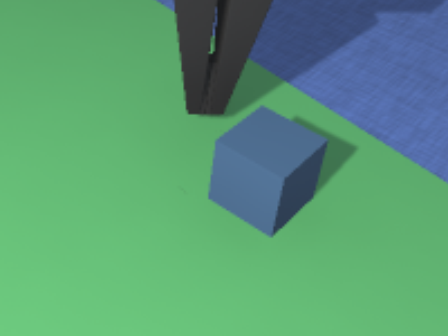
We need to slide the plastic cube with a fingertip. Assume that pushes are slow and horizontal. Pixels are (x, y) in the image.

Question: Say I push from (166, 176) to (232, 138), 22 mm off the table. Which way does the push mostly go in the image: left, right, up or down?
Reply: right

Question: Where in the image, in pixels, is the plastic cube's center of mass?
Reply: (266, 169)

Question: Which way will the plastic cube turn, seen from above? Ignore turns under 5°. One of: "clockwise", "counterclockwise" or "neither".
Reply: clockwise
